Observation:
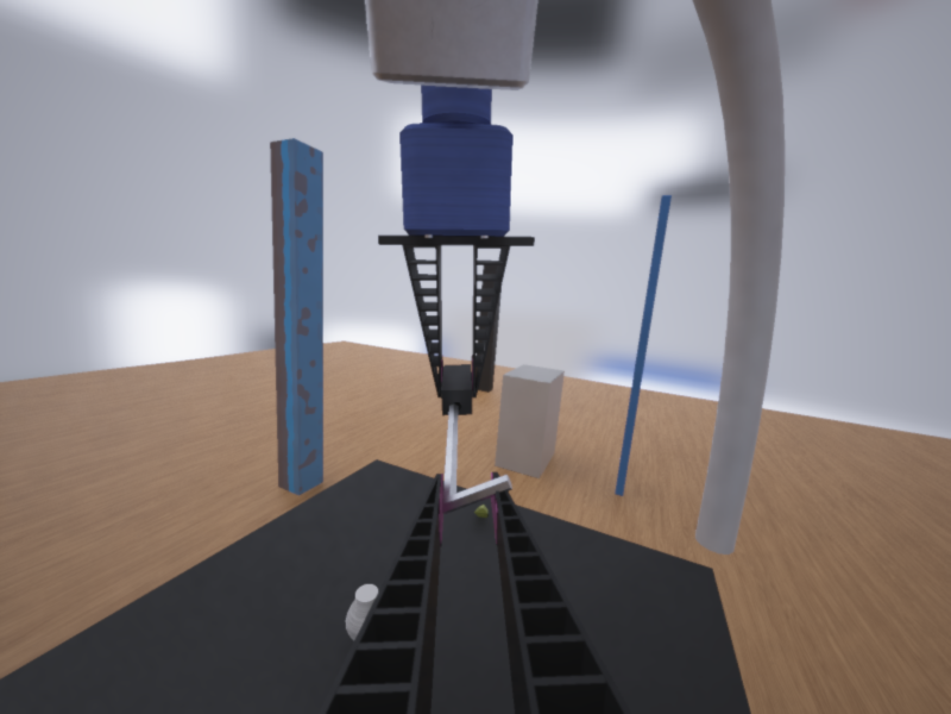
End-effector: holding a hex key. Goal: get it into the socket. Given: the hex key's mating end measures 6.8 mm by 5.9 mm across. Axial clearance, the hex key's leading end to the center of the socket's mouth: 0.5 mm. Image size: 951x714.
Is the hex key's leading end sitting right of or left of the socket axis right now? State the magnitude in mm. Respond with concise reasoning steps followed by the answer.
Tip at (453, 407), socket at (456, 406)
Gap along the axis ≈ 0.5 mm
Pushed straight in, it lands at (453, 407)
Its miss has a component of 3.1 px left
Scale that way ≈ 1.49 px/mm
Offset = 3.1 / 1.49 = 2.1 mm
Answer: 2.1 mm left
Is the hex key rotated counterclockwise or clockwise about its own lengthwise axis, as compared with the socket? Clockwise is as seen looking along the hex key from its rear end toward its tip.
Counterclockwise
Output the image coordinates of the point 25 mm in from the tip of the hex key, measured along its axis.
(452, 429)
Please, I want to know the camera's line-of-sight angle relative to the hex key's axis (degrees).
31
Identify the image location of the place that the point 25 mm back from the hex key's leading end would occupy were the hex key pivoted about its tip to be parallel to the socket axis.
(452, 427)
